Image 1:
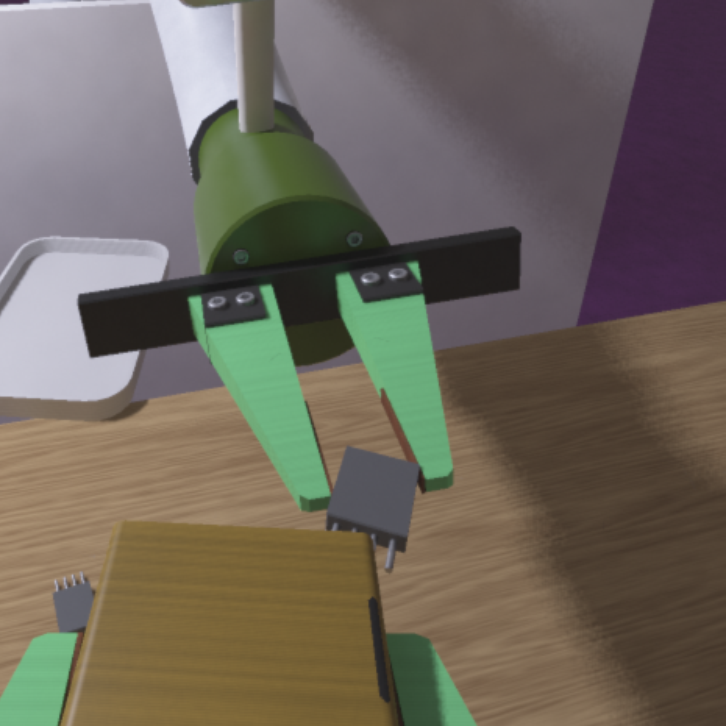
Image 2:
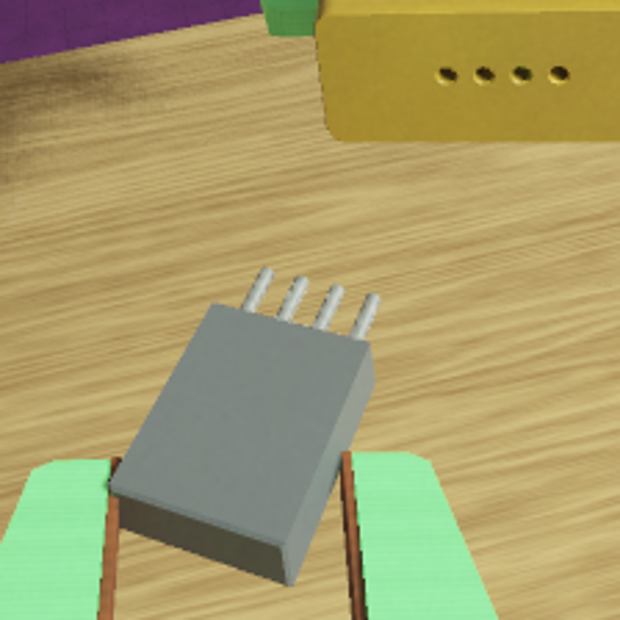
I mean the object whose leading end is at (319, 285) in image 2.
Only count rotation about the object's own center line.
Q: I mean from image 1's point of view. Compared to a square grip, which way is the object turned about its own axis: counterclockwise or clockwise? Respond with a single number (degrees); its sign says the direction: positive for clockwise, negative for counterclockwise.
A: +8

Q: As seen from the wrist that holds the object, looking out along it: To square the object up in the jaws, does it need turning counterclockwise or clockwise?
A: clockwise

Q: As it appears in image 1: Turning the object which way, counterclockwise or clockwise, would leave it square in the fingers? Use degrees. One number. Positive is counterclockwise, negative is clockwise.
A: +8
